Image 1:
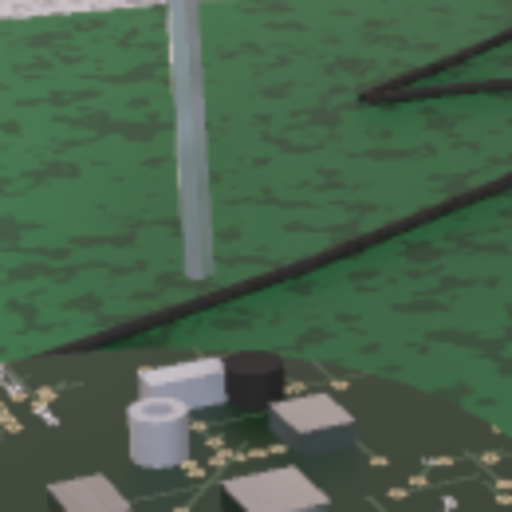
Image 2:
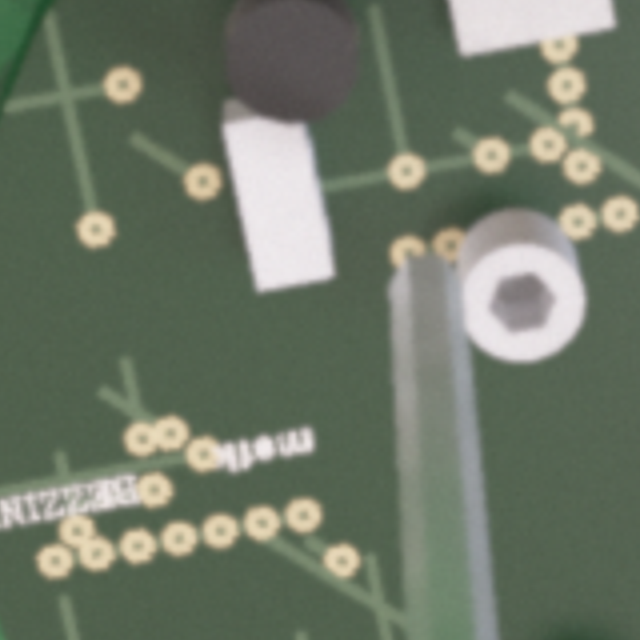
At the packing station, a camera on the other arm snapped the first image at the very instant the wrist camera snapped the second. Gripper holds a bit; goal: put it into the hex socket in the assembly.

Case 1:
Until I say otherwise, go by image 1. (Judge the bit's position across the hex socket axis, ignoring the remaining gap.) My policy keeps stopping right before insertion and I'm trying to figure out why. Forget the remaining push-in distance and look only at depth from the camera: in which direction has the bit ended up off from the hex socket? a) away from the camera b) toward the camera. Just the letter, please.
a
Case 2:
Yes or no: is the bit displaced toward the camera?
No
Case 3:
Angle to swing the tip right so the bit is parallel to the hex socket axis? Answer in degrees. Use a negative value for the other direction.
-1
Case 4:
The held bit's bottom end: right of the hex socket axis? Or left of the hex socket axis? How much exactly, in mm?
Right, 5 mm
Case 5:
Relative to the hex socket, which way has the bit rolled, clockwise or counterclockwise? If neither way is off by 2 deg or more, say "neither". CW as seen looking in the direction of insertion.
Clockwise
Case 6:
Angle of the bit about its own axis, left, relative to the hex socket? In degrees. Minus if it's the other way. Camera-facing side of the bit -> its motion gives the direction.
+9
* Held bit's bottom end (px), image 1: [199, 275]
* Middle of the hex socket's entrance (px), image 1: [157, 409]
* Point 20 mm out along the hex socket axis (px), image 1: [147, 231]
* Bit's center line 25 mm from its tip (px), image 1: [185, 51]
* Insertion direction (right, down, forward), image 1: [0.06, 0.97, 0.24]
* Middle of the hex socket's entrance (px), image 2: [522, 302]
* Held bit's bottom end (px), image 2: [426, 282]
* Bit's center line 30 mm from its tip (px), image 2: [447, 570]
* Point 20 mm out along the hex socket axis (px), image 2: [549, 467]
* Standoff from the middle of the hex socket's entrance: 12 mm
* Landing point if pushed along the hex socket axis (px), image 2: [417, 191]
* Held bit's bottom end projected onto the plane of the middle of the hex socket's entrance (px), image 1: [204, 383]
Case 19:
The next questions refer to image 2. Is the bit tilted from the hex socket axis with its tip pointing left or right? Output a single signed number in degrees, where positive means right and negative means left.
+1
